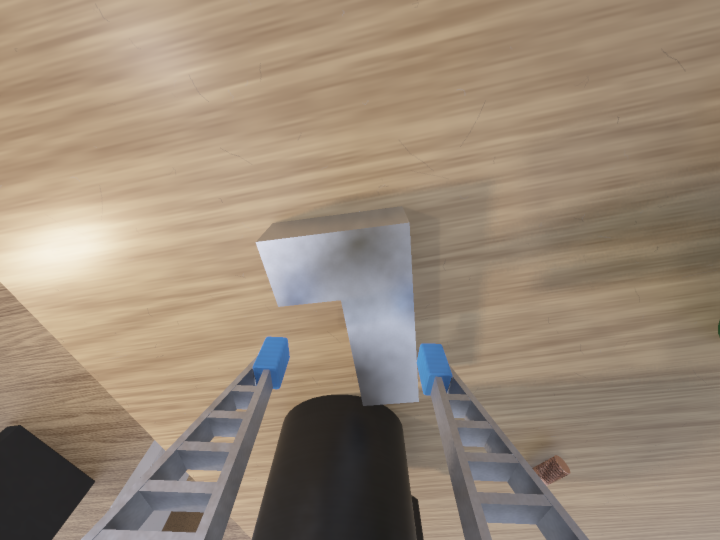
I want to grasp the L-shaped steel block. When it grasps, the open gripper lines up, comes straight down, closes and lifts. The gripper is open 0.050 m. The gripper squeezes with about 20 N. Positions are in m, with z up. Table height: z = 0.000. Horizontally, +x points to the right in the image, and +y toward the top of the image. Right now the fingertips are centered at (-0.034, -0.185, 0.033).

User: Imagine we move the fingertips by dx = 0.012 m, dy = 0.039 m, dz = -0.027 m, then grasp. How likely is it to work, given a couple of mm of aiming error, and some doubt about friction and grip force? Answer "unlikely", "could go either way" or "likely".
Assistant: unlikely

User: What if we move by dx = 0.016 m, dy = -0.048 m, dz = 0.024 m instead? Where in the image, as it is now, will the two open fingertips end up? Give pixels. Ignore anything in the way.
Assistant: (329, 483) and (456, 487)

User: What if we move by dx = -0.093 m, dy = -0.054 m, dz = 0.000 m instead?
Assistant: (111, 426) and (214, 430)
